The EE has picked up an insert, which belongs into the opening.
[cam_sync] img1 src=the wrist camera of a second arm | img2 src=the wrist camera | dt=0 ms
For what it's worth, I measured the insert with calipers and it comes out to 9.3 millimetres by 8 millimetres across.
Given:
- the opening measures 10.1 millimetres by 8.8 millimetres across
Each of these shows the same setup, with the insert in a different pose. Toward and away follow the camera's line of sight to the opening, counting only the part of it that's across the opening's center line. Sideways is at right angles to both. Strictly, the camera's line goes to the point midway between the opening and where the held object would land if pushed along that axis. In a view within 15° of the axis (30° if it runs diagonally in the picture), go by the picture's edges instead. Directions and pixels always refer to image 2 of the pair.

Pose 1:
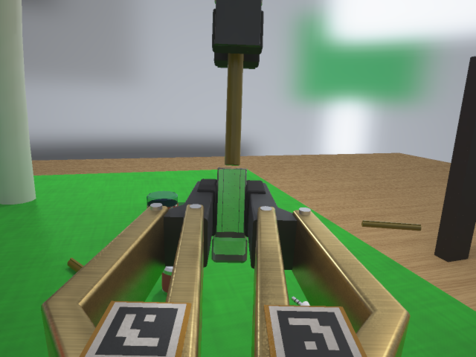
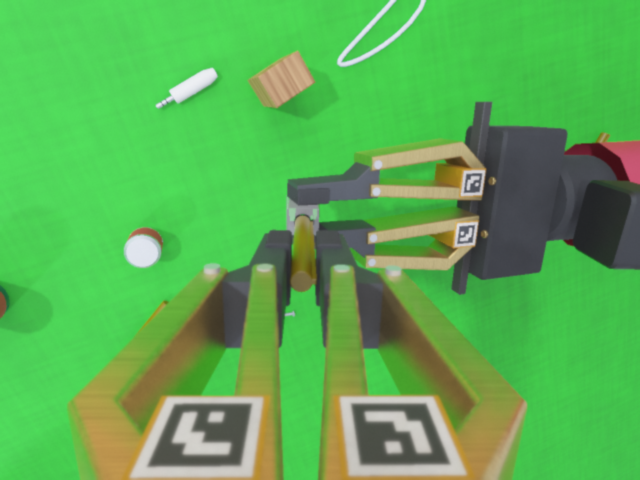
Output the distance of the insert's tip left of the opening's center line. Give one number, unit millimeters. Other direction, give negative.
0.0
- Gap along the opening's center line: 1.7 mm

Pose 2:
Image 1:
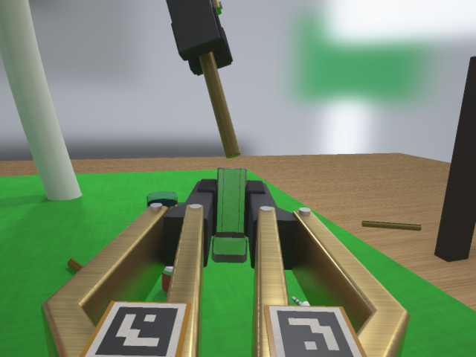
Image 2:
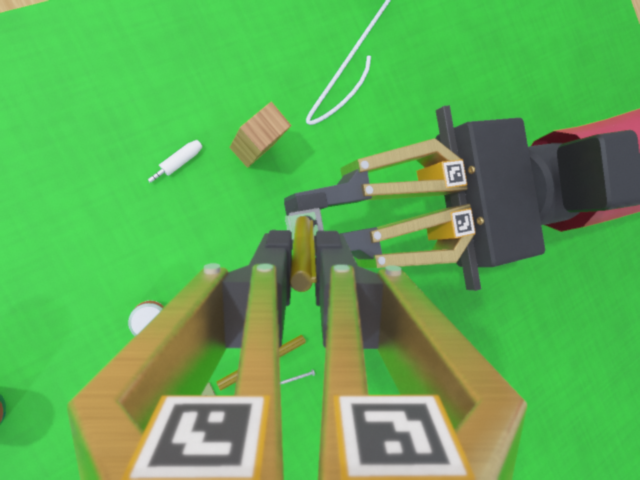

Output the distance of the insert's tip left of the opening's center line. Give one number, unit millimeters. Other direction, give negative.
2.5
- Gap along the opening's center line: 6.6 mm

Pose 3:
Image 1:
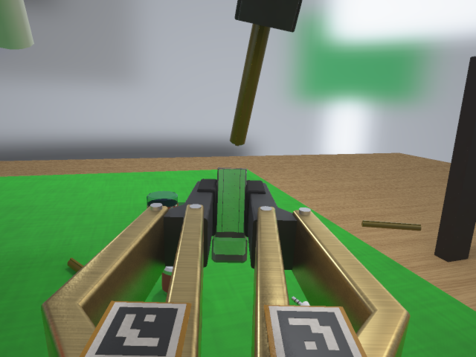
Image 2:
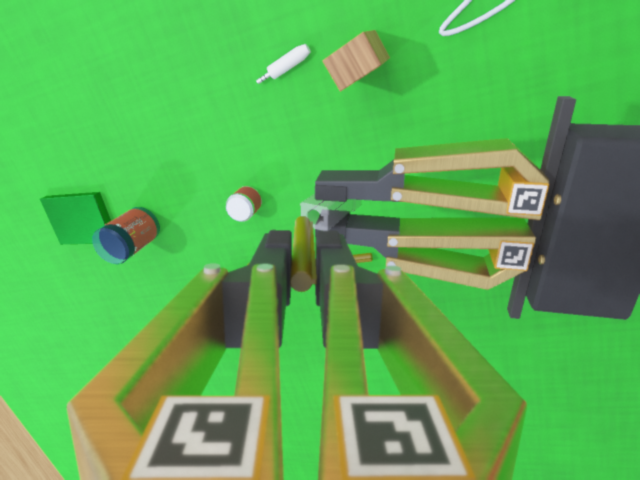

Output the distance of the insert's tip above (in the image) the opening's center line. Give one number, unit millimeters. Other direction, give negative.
1.2
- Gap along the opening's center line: 13.6 mm

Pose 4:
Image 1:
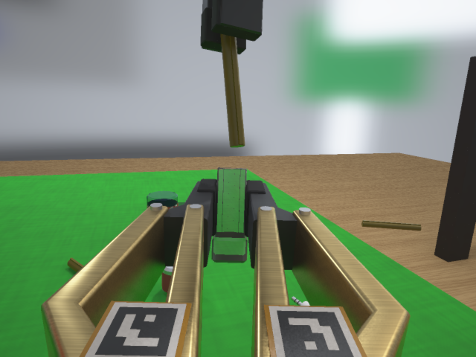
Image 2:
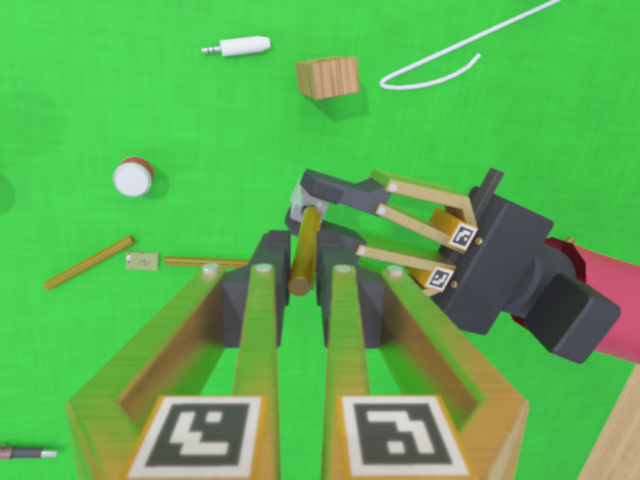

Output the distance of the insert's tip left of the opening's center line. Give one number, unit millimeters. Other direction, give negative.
-1.0
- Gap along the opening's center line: 11.5 mm
